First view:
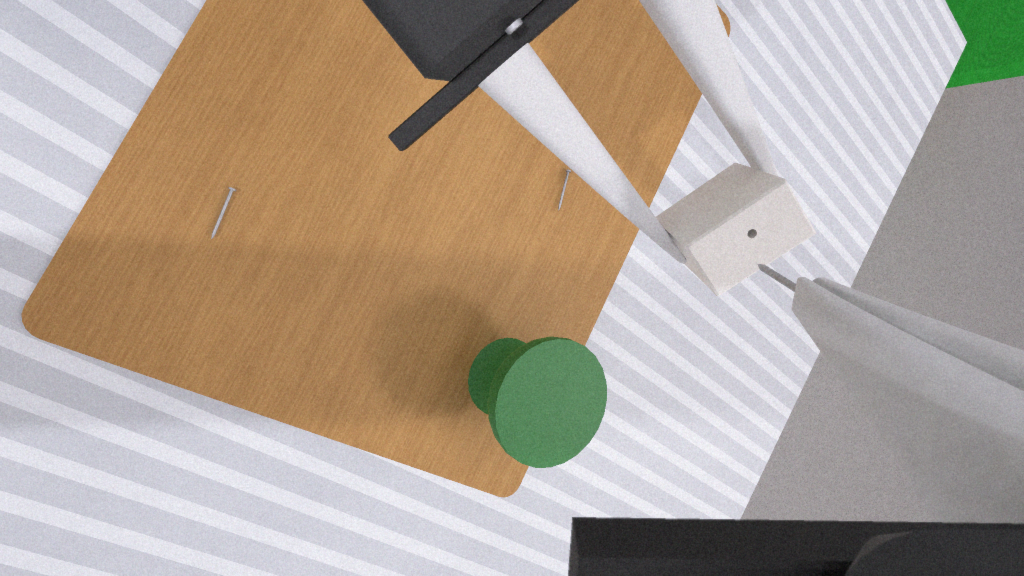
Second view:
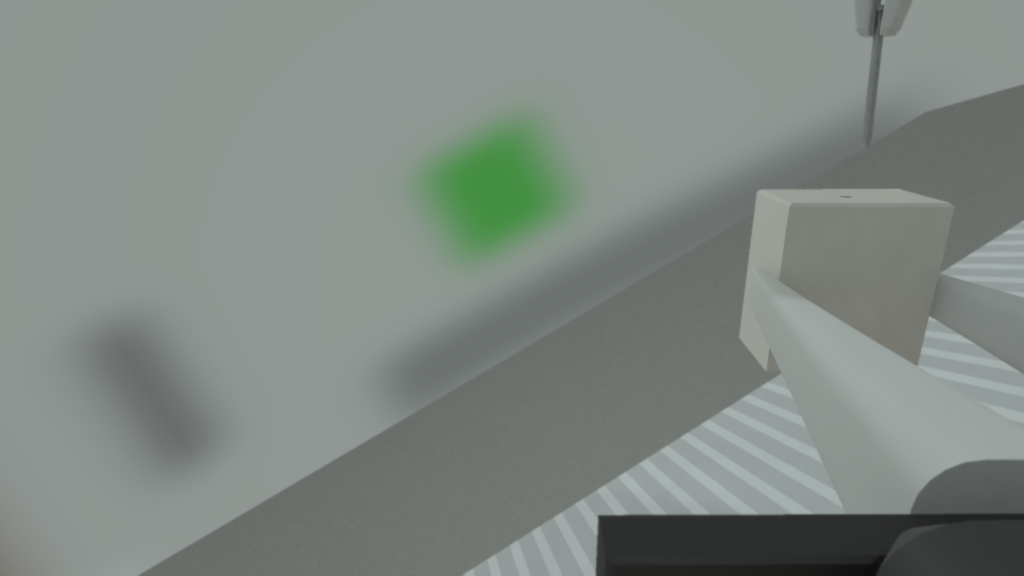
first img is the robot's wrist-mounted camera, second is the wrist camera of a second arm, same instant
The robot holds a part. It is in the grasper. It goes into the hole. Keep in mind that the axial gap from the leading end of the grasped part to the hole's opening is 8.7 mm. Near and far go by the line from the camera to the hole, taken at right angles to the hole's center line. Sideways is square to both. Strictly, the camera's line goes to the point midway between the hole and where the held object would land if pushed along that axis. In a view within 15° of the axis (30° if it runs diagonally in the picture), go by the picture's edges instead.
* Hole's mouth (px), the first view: (752, 233)
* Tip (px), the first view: (758, 264)
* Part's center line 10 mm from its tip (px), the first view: (776, 276)
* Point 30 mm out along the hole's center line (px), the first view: (804, 264)
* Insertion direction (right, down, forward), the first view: [-0.01, -0.33, 0.94]
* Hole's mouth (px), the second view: (846, 196)
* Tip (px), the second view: (865, 152)
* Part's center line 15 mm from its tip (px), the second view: (873, 78)
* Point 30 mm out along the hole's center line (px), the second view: (872, 44)
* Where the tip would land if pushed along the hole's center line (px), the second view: (858, 193)
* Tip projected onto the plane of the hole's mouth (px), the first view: (745, 255)
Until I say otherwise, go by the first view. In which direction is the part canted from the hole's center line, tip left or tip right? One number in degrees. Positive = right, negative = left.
-3
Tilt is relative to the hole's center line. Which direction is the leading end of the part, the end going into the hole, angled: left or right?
left
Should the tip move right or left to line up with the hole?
Right
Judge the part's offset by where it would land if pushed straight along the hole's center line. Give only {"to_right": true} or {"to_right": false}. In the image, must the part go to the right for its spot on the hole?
{"to_right": true}
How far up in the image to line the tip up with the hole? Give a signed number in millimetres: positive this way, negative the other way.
6.4
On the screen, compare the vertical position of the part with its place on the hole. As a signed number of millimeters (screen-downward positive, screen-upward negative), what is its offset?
+6.4 mm
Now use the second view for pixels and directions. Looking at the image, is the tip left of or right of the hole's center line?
Right
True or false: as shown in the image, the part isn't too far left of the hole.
True
